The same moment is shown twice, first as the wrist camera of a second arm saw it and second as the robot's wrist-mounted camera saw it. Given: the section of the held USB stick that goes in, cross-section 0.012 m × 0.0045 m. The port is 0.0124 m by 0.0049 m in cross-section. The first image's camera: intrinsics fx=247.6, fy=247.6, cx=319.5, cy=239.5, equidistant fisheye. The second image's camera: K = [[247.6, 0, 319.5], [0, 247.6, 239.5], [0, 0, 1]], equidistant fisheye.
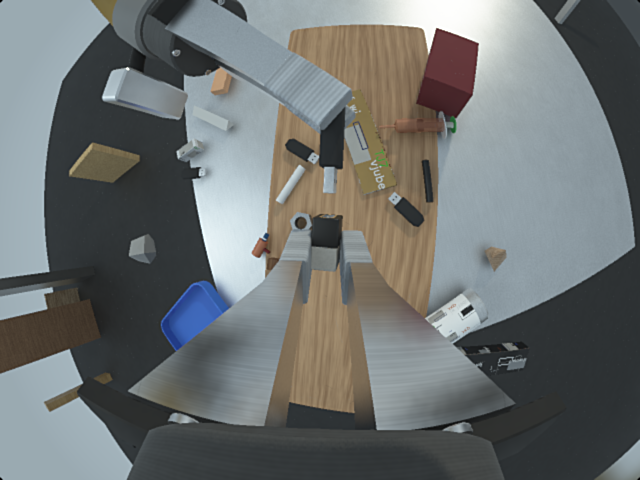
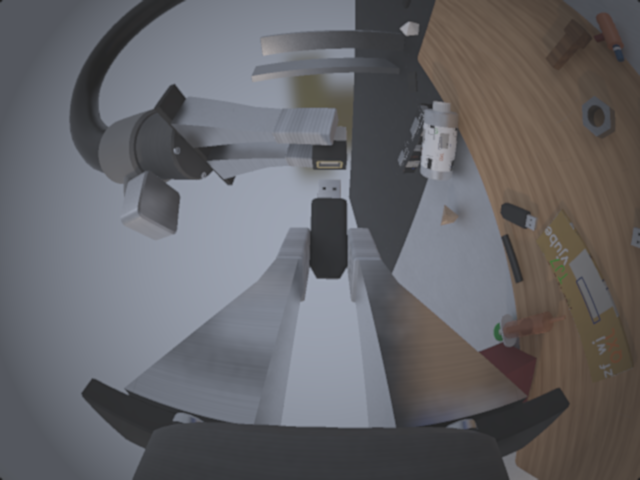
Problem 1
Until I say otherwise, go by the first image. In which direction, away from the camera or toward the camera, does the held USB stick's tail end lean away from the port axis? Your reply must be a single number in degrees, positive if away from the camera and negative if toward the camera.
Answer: 0
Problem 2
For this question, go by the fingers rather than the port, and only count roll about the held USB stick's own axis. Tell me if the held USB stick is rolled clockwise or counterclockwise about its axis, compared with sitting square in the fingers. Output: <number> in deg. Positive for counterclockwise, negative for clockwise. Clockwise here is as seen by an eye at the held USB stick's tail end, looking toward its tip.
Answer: 0
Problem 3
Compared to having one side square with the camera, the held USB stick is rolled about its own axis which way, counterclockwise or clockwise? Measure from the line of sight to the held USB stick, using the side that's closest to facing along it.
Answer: clockwise
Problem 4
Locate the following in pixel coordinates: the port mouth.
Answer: [328, 216]
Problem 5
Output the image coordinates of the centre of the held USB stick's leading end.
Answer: [330, 193]
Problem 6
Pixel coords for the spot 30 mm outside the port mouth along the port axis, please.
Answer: [332, 152]
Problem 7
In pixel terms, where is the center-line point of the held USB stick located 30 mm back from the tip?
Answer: [333, 130]
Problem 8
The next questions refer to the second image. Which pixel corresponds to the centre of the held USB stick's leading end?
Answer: [329, 181]
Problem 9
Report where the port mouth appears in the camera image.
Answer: [329, 164]
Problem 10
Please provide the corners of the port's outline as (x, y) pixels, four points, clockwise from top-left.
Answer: [318, 162], [340, 162], [340, 167], [318, 167]
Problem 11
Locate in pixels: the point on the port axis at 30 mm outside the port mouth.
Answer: [329, 214]
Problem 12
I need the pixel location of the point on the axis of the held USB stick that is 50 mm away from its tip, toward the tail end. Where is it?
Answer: [328, 274]
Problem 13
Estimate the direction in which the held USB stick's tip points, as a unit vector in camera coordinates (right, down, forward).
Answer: [0.02, -0.96, 0.27]
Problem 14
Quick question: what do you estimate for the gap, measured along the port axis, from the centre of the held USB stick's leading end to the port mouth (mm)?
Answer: 11 mm
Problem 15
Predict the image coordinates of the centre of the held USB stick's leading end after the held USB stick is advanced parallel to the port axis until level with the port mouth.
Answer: [329, 164]
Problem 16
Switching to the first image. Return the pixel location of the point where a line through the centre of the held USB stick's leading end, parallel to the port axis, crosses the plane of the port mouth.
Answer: [328, 216]
